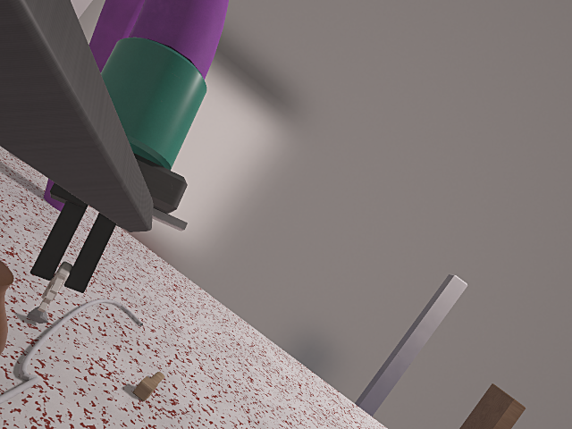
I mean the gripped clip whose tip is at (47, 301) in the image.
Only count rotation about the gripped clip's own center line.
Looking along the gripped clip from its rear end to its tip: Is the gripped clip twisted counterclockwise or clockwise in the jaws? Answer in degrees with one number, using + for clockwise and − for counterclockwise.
-6
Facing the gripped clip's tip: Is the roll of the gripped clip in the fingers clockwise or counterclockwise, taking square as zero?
Clockwise
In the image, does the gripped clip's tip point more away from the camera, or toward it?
Toward
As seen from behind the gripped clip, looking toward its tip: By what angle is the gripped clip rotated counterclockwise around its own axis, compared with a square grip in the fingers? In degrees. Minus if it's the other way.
+6
